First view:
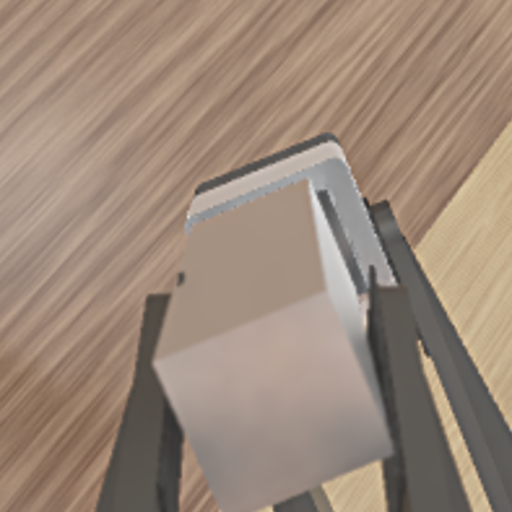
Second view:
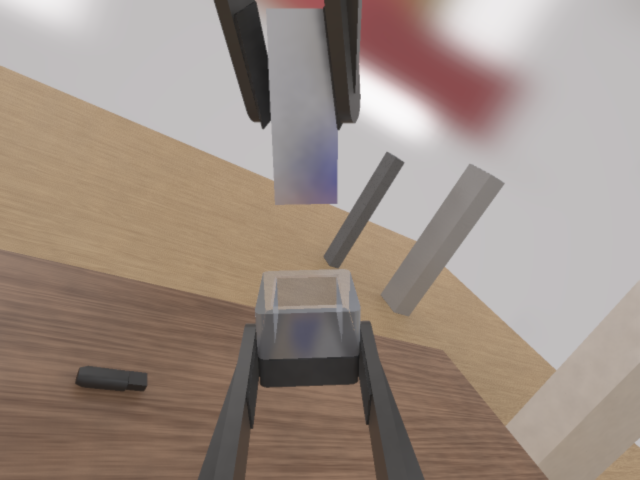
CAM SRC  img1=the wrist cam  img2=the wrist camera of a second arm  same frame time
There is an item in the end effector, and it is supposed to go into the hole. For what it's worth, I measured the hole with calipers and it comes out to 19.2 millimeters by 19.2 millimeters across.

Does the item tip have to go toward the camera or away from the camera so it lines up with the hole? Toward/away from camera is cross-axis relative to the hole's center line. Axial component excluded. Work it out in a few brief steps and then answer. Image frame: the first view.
The first view: tip at (274, 257), hole at (294, 264)
The second view: tip at (305, 197), hole at (307, 288)
Let g be the gap along the axis, d the offset away from the first view's camera, and s the offset to the right in the first view
s ≈ -3.1 mm
In the first view it looks -1.2 mm out along the axis: 0.3 g + 0.95 d + 0.03 s = -1.2
In the second view it looks 27.3 mm out along the axis: 0.9 g - 0.41 d - 0.14 s = 27.3
Solving: g = 25.6 mm, d = -9.3 mm
Answer: away

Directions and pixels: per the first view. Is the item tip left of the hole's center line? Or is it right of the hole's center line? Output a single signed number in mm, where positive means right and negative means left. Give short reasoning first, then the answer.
Tip at (274, 257), hole at (294, 264)
Gap along the axis ≈ 25.7 mm
Pushed straight in, it lands at (273, 211)
Its miss has a component of 18.6 px left
Scale that way ≈ 6.08 px/mm
Offset = 18.6 / 6.08 = 3.1 mm
Answer: -3.1

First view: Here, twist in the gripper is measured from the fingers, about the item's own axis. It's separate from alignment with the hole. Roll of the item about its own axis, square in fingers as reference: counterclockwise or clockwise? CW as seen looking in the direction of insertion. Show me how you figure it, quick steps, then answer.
Across its tip, its midline runs from (216, 281) to (331, 233)
Square in the fingers, that would run from (211, 259) to (336, 255)
So it's rolled about 21° counterclockwise
Answer: counterclockwise

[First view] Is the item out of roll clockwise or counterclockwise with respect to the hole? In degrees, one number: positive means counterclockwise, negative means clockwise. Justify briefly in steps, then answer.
Across its tip, its midline runs from (216, 281) to (331, 233)
Matched to the hole, that would run from (216, 281) to (331, 233)
So it's rolled about 0°
Answer: 0
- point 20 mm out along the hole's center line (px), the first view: (298, 305)
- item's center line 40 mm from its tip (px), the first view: (275, 372)
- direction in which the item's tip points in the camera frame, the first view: [-0.07, -0.12, 0.99]
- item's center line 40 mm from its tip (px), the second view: (302, 50)
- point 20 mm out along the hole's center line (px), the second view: (306, 224)
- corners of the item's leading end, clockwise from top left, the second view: (278, 191), (332, 190), (337, 203), (274, 204)
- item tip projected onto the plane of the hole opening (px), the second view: (307, 275)

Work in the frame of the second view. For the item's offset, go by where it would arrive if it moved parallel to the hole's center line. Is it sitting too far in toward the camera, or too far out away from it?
Too far out away from it

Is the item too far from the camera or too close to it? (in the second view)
Too far from the camera, by 9.7 mm.
